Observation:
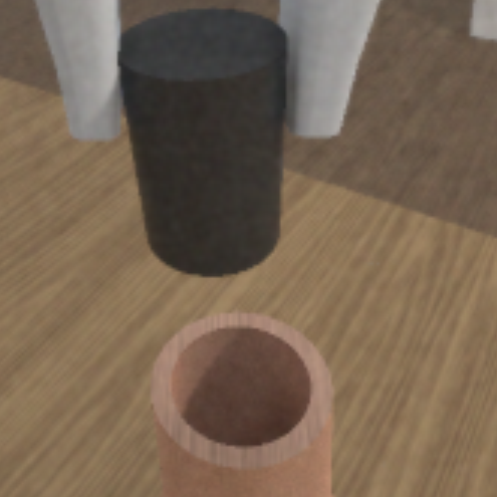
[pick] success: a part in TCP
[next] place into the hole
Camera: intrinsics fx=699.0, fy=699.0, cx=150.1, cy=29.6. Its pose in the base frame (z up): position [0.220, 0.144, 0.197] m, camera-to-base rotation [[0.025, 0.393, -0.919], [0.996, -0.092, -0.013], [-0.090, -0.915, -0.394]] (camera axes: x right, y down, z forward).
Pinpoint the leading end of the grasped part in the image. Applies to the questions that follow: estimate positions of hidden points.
(212, 229)

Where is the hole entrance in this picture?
(240, 381)

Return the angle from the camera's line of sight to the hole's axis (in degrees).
39.8°

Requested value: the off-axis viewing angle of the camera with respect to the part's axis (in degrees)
50.6°

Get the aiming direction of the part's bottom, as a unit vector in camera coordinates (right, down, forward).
[0.09, 0.91, 0.39]

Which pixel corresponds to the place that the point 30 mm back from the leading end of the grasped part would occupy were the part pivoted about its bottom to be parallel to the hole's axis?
(200, 57)

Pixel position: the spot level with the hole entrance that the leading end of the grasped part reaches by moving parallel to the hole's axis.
(221, 356)

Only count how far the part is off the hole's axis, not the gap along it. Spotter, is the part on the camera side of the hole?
No

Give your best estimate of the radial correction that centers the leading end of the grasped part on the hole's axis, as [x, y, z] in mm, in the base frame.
[5.2, 2.5, 0.0]

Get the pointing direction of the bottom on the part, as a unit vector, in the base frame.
[0.00, 0.00, -1.00]

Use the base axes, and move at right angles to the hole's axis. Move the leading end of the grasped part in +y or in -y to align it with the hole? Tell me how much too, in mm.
+y, 2.5 mm

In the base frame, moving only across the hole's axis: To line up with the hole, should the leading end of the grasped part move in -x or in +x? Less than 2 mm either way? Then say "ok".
+x

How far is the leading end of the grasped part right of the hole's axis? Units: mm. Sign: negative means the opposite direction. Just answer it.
-2.9

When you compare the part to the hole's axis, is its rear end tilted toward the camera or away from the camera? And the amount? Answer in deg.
0.0°

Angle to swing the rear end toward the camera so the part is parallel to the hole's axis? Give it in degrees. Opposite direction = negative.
0.0
